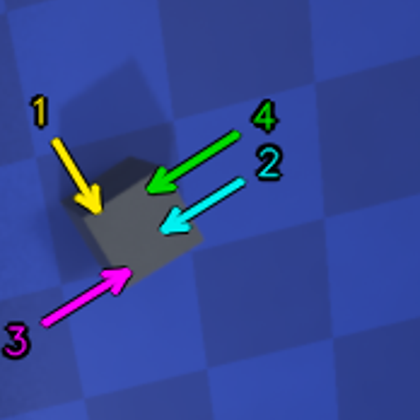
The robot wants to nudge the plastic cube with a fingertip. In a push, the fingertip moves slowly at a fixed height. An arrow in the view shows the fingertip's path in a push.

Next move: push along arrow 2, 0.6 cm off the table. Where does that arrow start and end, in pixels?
From (240, 181) to (165, 229)

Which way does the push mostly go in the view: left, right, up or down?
left

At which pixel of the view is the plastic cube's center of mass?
(128, 219)

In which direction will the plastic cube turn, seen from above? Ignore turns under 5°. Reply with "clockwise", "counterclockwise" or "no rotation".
clockwise
